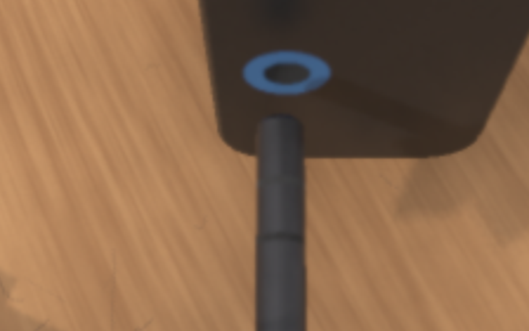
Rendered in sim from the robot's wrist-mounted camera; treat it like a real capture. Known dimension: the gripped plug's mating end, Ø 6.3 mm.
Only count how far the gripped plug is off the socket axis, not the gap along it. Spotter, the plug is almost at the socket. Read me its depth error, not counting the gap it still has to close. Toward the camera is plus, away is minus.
+1.2 mm

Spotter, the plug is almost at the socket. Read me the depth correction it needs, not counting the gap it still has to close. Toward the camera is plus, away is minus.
-1.2 mm

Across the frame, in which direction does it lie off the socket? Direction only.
left
